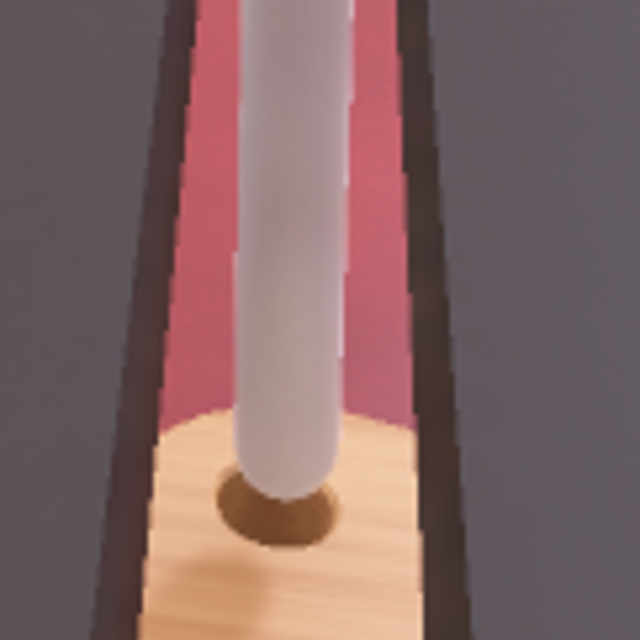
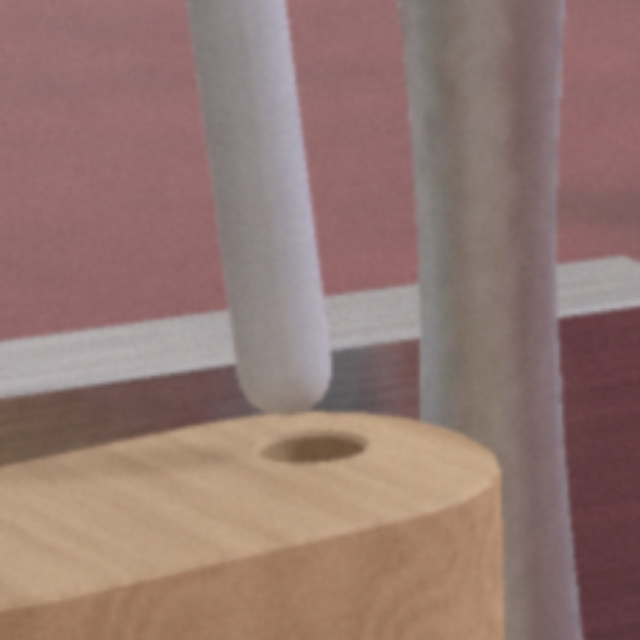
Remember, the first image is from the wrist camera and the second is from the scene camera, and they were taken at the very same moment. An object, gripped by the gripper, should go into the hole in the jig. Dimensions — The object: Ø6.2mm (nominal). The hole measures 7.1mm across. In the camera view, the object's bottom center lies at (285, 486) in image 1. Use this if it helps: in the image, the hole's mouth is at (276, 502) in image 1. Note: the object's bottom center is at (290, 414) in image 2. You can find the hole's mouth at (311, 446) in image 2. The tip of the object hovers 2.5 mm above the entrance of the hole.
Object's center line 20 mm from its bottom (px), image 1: (292, 192)
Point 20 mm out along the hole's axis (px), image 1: (335, 217)
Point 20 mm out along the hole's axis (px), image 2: (296, 143)
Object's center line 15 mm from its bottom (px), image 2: (259, 183)
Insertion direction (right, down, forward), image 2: [0.04, 0.91, 0.42]
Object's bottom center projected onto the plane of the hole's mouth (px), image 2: (292, 451)
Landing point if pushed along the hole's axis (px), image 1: (278, 521)
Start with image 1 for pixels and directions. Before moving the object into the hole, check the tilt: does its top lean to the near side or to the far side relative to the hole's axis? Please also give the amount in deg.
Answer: Near side, 1°
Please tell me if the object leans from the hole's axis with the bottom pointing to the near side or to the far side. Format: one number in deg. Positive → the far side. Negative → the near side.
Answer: 1
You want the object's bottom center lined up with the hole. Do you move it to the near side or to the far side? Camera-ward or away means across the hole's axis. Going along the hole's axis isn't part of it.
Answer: Far side
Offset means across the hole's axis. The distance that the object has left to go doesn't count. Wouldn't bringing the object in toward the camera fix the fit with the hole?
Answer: No
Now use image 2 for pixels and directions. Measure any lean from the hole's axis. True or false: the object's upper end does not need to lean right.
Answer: false
